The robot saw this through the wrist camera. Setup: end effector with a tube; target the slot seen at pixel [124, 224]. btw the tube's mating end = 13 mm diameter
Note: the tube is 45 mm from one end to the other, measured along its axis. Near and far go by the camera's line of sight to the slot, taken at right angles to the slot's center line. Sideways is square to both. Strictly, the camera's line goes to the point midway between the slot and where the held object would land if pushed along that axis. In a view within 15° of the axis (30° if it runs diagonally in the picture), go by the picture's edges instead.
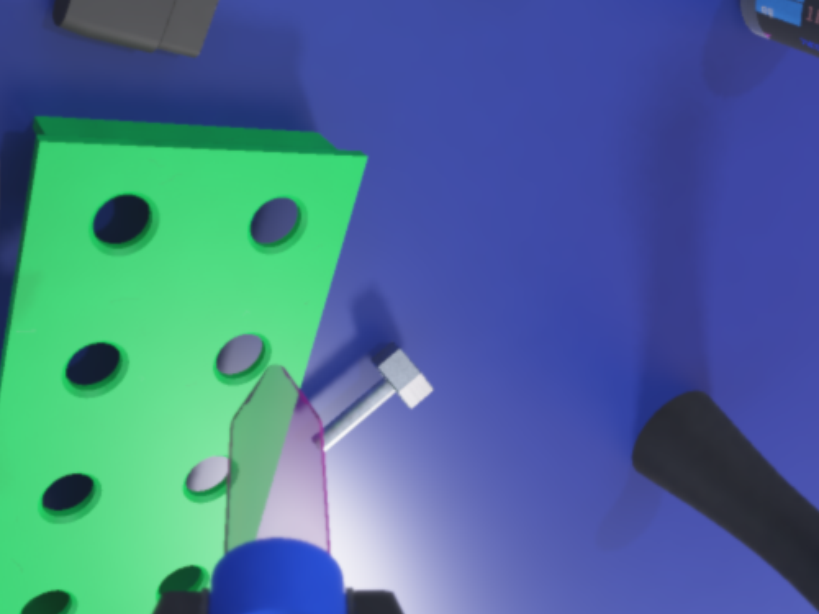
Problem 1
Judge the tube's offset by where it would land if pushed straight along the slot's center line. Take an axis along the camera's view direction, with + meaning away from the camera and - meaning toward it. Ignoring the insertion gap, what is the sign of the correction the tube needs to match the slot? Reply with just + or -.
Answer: +

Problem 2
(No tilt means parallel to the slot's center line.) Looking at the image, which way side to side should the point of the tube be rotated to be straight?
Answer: Left
